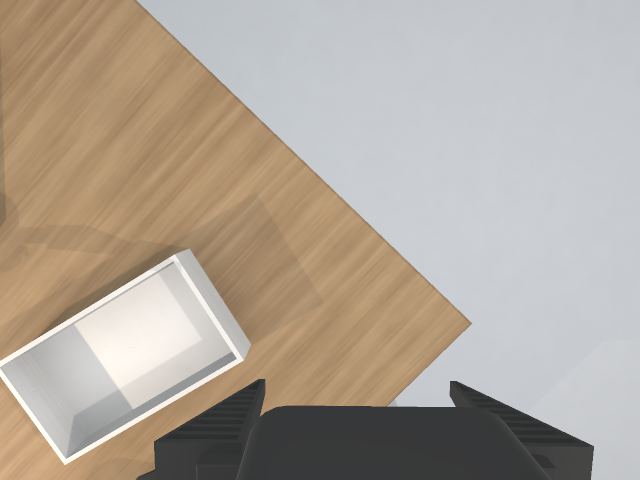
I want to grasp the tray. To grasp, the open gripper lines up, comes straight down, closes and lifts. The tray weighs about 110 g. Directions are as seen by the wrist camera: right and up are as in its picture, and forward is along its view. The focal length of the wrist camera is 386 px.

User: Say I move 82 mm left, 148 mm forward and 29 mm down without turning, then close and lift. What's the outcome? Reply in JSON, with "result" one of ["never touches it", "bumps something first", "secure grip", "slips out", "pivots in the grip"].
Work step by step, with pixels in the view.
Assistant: Open fingertips: (190, 353) and (289, 354)
Their height above the table: 25 mm
Way in: clear.
The fingers overlap it by 9 mm from their tips.
Width at the pads: 10 mm
Once gripped, the pads press on it about 15° from head-on.
Weight: about 110 g
Center of mass: (131, 351), 97 mm horizontally from the middle of where it's gripped
The pads can hold that.
Answer: {"result": "secure grip"}
